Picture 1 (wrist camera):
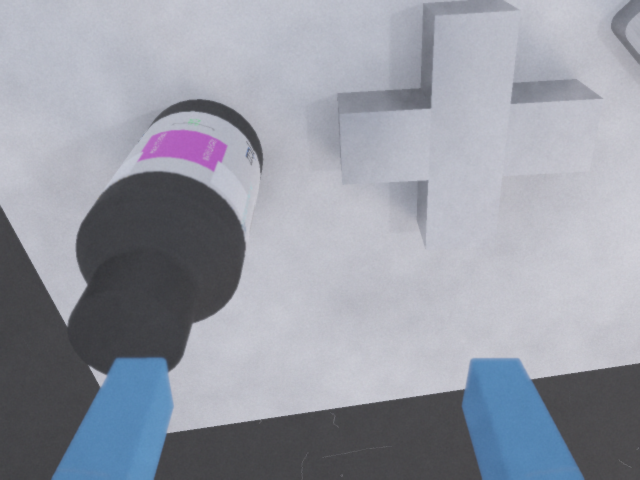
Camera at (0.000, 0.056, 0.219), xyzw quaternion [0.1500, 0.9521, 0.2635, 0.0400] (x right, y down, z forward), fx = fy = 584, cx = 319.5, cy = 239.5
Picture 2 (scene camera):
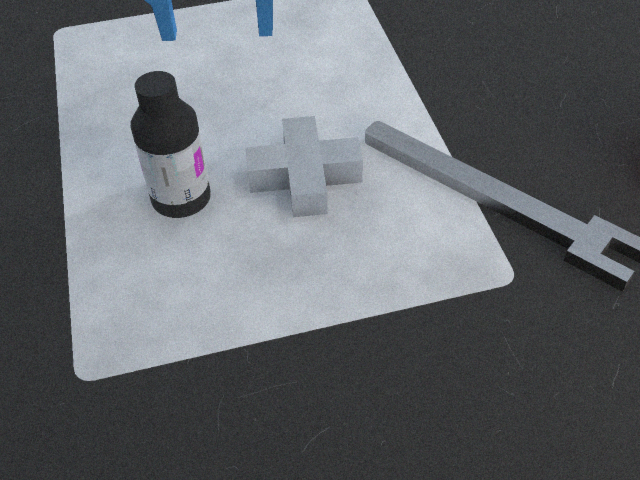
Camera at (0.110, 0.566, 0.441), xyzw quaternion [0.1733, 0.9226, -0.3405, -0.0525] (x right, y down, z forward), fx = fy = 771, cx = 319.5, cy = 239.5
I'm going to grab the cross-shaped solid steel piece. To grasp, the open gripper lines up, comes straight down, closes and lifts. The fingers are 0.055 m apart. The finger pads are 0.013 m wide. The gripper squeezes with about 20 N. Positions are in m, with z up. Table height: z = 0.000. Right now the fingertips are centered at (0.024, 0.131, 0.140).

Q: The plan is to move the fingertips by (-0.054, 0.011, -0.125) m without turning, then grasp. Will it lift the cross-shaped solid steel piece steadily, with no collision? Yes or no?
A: No

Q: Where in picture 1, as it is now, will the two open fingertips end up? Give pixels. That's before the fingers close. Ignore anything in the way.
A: (394, 123) and (545, 123)

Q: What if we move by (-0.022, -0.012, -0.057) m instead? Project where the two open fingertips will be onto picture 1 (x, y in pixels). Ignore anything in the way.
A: (276, 167) and (492, 167)

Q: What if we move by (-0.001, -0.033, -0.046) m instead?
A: (152, 132) and (397, 132)
